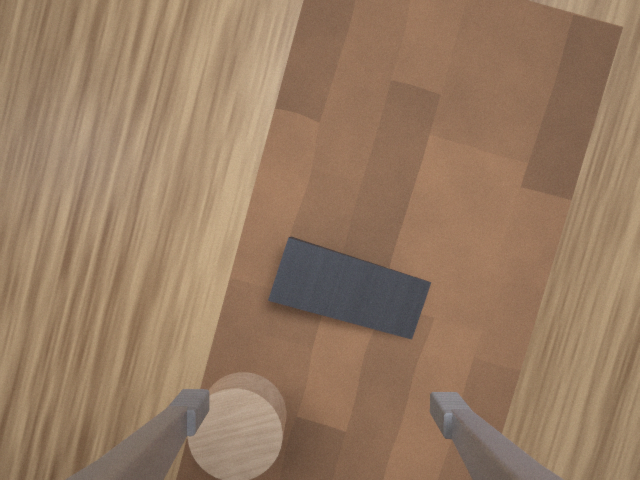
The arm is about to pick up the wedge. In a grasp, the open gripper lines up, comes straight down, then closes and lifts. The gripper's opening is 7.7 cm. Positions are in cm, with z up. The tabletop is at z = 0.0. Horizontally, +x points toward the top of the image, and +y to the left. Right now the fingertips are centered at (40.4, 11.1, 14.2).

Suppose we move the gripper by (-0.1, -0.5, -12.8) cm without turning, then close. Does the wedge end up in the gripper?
No.

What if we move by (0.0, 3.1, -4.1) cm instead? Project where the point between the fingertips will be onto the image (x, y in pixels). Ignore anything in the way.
(253, 359)

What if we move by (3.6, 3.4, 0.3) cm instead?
(217, 301)

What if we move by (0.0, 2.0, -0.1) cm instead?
(263, 400)

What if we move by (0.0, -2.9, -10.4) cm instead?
(365, 323)
